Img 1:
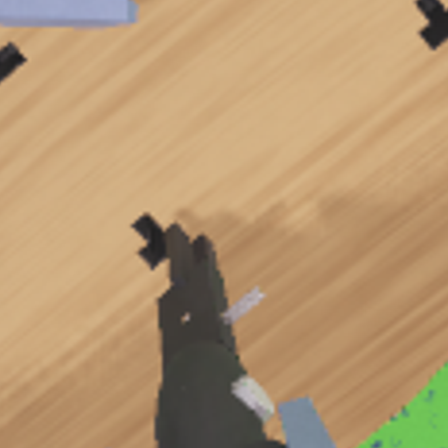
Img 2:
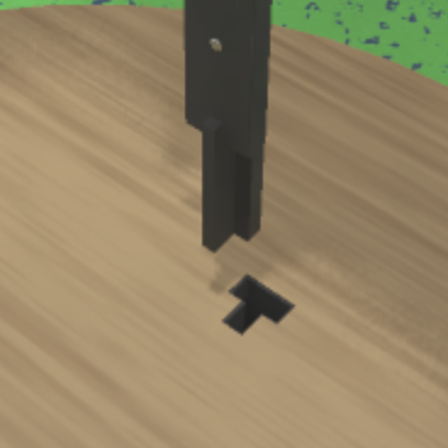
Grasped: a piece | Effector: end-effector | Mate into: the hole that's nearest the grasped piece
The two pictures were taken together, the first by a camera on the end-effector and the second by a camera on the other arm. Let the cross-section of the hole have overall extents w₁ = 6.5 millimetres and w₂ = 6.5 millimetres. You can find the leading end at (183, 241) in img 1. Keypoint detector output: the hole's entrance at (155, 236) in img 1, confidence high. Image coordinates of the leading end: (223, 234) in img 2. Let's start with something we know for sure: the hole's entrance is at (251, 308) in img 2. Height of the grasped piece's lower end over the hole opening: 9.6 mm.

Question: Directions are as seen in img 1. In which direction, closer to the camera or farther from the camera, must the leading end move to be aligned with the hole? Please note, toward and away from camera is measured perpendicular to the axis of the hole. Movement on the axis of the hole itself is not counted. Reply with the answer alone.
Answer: farther

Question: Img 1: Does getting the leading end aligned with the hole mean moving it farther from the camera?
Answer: yes

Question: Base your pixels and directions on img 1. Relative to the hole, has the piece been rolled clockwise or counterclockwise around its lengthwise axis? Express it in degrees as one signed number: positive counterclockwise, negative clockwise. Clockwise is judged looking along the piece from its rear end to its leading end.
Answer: 2
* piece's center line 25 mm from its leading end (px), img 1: (193, 314)
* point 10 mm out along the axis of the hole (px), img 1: (157, 261)
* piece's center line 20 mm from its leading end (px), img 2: (225, 104)
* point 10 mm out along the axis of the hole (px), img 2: (253, 253)
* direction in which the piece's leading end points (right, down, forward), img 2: [0.00, 0.69, 0.73]
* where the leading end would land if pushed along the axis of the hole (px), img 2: (223, 288)
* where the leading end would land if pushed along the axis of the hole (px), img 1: (179, 218)

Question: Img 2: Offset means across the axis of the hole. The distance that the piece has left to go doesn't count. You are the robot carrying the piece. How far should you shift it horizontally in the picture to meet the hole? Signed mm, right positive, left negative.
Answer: +3 mm
